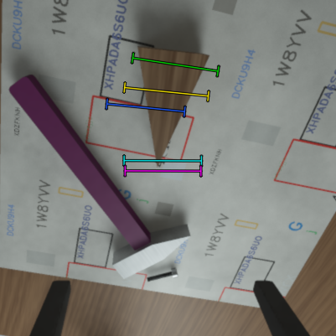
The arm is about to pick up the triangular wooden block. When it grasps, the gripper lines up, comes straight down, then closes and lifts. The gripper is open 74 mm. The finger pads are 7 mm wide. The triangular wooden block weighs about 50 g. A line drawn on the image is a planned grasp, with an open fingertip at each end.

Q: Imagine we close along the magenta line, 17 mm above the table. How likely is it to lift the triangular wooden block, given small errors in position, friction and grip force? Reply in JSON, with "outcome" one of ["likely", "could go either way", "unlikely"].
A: {"outcome": "unlikely"}
